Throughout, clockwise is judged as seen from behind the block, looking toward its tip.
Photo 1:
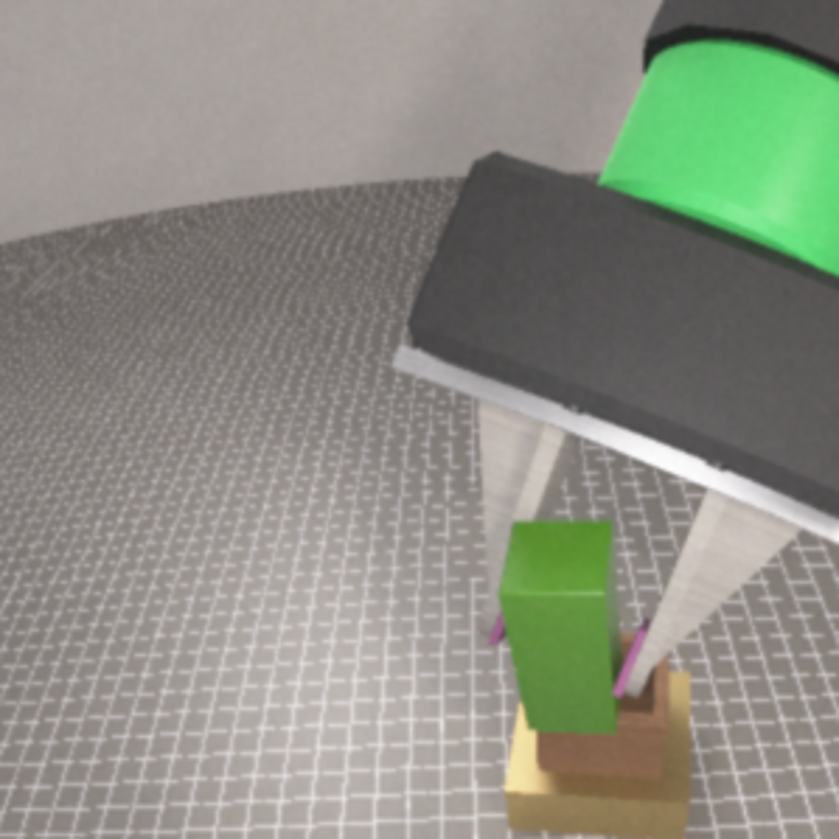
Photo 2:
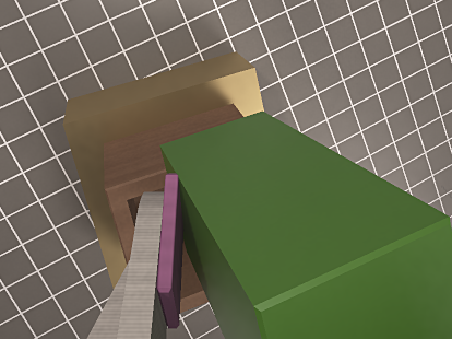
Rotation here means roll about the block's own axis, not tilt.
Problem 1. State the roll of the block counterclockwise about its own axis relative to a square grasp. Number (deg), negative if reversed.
+14

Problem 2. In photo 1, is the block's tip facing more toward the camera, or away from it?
Away
